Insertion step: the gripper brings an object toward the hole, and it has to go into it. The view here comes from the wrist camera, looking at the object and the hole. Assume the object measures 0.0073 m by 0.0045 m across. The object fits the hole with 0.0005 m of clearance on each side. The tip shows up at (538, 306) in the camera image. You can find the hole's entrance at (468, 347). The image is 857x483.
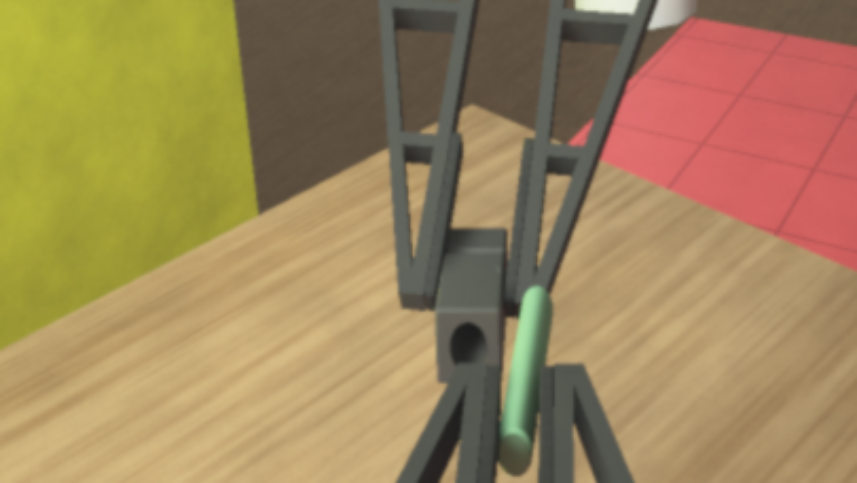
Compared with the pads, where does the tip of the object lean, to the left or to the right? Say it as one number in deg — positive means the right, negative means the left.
5

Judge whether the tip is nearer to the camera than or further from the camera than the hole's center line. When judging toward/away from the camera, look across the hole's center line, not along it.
nearer

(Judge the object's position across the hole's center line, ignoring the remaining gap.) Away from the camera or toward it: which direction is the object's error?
Toward the camera.

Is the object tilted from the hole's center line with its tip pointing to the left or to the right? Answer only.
right

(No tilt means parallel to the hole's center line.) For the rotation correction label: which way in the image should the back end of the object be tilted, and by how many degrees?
Right, 5°

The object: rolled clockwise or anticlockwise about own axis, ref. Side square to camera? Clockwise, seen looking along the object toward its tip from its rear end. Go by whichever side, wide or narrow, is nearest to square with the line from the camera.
anticlockwise

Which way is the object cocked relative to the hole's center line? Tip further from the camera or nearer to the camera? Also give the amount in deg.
4 deg nearer

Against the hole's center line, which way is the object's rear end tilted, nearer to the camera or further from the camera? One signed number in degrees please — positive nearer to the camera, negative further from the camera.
-4

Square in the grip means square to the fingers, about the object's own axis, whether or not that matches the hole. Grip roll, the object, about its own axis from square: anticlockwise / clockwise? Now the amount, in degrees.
0 deg

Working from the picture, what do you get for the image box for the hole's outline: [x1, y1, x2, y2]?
[449, 322, 487, 372]

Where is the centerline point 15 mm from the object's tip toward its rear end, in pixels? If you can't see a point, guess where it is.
(526, 379)

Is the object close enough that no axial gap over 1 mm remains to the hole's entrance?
yes

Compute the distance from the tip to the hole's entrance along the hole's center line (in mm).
1

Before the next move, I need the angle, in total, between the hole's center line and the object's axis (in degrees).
6
